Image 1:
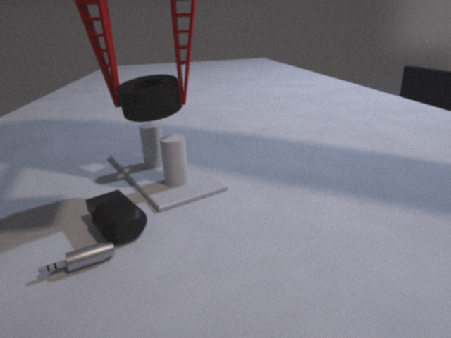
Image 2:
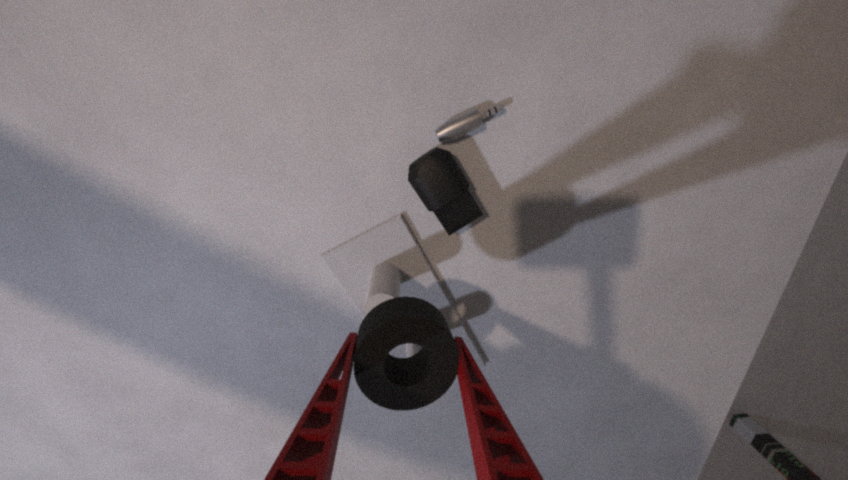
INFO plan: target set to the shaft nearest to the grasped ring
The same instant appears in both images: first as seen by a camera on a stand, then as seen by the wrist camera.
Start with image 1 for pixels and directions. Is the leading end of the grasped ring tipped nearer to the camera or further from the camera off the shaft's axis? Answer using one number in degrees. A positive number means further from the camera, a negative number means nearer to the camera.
8
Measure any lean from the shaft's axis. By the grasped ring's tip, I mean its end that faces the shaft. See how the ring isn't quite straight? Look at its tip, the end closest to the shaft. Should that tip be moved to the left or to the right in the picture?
Left
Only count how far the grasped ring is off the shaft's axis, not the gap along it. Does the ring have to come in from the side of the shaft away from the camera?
Yes
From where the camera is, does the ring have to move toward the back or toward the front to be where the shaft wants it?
front
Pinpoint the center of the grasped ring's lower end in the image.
(153, 109)
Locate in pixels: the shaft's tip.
(172, 138)
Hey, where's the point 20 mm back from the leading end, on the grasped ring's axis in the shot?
(147, 84)
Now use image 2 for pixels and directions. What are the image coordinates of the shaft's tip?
(381, 309)
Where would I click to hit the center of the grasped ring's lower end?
(403, 339)
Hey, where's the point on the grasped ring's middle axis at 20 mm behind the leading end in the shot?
(407, 364)
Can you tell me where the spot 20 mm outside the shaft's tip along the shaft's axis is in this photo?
(379, 332)
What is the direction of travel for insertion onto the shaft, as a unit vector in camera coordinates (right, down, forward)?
[-0.05, -0.38, 0.92]
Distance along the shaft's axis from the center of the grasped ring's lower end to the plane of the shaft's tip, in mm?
23 mm
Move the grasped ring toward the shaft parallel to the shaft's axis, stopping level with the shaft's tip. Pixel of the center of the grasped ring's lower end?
(403, 311)
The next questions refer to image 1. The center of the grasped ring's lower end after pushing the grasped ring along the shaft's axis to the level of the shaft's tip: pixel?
(157, 138)
